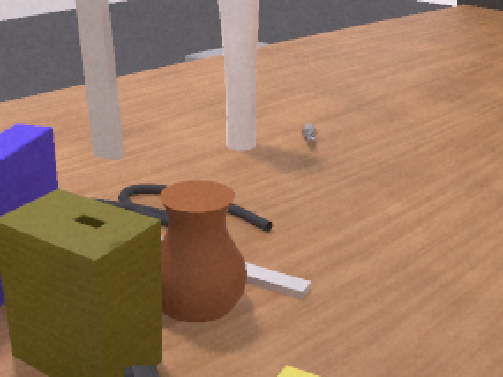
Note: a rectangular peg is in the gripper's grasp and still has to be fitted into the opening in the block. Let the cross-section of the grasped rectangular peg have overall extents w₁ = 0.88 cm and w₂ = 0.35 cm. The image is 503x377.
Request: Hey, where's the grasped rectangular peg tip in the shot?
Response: (108, 156)
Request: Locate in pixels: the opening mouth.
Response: (89, 221)
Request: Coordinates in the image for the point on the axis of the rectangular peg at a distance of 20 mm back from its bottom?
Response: (101, 91)
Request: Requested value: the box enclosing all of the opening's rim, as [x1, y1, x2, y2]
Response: [73, 214, 107, 228]
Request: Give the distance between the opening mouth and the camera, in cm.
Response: 21.0 cm
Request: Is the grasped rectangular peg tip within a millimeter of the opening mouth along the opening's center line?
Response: no
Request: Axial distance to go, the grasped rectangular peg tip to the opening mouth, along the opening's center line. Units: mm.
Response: 23.3 mm
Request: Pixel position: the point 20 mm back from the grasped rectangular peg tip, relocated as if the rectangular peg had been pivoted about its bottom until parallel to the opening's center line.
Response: (104, 90)
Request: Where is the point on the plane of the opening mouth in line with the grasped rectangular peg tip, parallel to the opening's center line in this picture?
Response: (113, 227)
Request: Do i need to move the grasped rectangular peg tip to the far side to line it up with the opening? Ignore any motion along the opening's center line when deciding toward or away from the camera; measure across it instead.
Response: yes
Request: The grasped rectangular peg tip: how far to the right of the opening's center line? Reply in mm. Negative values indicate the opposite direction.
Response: +7.0
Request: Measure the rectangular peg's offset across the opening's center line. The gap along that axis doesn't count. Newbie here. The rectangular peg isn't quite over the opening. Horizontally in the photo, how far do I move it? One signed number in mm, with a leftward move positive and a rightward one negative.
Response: +7.0 mm
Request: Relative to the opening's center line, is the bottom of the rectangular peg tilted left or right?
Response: right
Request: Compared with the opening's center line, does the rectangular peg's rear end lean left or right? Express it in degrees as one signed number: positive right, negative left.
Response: -2
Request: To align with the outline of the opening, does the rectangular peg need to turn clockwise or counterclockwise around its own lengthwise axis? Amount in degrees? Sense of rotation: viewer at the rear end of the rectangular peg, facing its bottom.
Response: Can't tell exactly from this view: probably between 24° clockwise and 3° counterclockwise. I'd look again from closer, or from another side.
